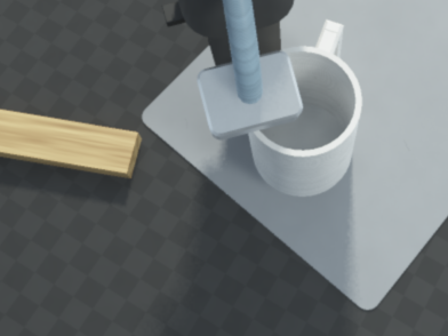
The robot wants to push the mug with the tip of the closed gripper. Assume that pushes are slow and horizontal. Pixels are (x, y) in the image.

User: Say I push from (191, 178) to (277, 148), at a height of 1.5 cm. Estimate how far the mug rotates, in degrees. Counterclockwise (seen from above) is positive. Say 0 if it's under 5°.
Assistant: 0
